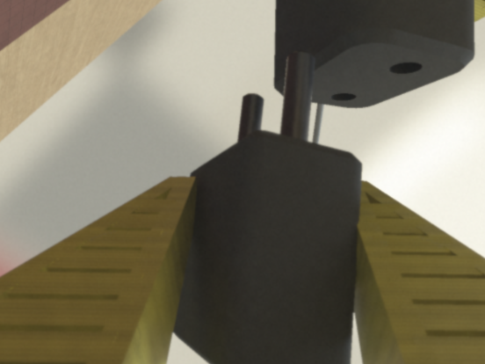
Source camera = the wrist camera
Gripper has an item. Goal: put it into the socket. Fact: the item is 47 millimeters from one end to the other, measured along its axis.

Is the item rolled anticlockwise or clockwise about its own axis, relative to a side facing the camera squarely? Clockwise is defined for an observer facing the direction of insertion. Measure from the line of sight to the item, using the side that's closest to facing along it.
Clockwise
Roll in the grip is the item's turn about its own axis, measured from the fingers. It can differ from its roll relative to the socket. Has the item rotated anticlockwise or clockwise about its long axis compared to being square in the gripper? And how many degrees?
Clockwise, 25°
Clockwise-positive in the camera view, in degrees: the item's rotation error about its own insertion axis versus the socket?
2°
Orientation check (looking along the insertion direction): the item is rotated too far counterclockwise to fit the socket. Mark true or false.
False
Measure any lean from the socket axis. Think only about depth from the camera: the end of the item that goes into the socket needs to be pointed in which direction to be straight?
Toward the camera
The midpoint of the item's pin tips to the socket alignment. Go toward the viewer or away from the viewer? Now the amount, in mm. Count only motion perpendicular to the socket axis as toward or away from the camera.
Away, 8.6 mm
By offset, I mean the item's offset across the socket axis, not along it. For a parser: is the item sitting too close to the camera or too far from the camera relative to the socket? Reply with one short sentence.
It is too close to the camera.
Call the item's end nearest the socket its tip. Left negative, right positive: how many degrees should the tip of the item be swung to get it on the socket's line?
-4°
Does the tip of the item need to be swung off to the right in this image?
No.
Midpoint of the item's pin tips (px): (274, 78)
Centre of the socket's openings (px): (371, 84)
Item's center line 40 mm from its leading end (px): (250, 310)
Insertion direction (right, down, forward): [0.02, -1.00, 0.06]
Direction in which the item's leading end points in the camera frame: [0.10, -0.98, 0.18]
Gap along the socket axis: 1.5 mm
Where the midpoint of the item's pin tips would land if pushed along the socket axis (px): (274, 70)
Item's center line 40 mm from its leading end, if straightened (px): (270, 306)
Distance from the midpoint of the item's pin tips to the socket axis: 19.7 mm
